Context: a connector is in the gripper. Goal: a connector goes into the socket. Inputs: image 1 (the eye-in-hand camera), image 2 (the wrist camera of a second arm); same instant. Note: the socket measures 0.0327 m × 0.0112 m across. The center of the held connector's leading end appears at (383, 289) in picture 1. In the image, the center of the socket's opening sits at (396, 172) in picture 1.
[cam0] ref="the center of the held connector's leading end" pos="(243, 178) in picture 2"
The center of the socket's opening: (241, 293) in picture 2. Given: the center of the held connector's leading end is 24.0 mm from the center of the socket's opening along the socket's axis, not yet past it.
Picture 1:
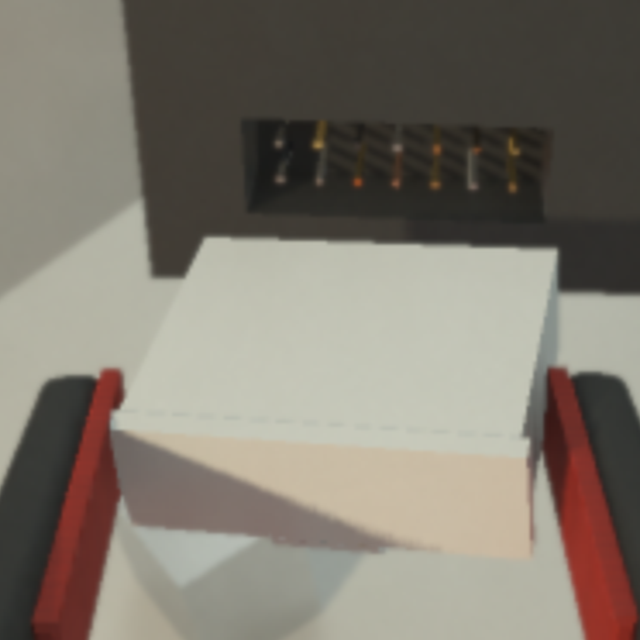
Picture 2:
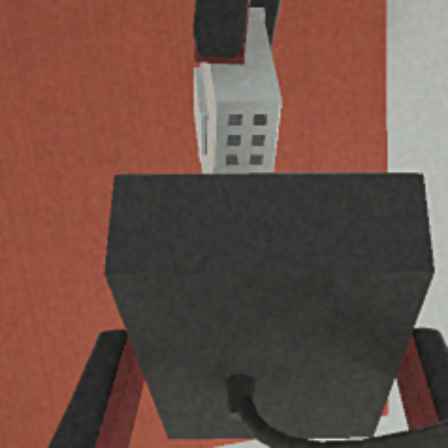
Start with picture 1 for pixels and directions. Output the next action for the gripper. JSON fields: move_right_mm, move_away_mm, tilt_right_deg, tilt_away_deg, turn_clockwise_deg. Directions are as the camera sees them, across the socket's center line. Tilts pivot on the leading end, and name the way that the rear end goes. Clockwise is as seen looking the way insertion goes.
{"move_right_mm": 0.1, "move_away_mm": 0.0, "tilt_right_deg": 8, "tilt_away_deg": -8, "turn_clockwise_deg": 6}

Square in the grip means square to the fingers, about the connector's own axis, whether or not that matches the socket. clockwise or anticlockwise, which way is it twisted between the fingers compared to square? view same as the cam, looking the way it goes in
anticlockwise

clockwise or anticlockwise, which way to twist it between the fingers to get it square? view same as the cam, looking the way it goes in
clockwise
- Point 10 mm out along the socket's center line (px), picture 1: (391, 217)
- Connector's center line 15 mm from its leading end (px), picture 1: (347, 398)
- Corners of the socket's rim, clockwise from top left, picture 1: (240, 118), (554, 128), (545, 224), (246, 213)
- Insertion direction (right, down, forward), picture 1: [0.05, -0.61, 0.79]
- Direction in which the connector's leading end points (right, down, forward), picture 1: [0.20, -0.69, 0.70]
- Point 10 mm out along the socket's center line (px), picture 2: (242, 242)
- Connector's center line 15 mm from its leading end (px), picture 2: (234, 124)
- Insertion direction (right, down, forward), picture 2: [0.01, 0.91, -0.42]
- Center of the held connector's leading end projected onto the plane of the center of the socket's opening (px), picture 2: (241, 293)
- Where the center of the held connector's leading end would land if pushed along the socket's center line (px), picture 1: (395, 172)

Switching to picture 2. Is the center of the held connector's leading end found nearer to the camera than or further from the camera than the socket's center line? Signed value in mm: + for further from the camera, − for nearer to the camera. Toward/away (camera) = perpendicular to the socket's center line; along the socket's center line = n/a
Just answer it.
0
